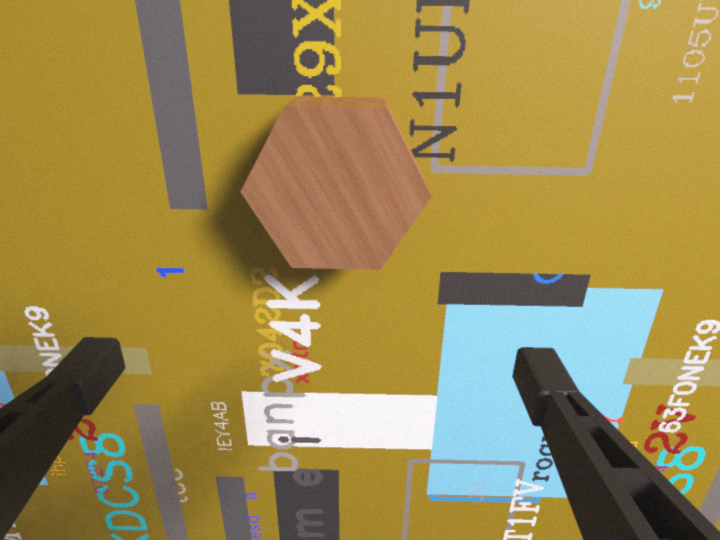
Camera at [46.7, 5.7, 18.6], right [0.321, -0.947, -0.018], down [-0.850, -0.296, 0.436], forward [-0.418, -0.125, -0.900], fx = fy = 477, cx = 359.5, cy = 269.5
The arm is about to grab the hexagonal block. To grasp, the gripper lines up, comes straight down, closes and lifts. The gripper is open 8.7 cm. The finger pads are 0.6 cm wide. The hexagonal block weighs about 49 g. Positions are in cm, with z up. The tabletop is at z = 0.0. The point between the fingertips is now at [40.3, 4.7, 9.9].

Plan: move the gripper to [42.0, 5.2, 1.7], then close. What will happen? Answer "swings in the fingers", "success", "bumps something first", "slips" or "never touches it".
success

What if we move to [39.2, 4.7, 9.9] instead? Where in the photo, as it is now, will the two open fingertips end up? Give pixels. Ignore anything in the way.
[117, 391] and [491, 400]

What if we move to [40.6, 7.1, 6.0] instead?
[102, 243] and [404, 250]
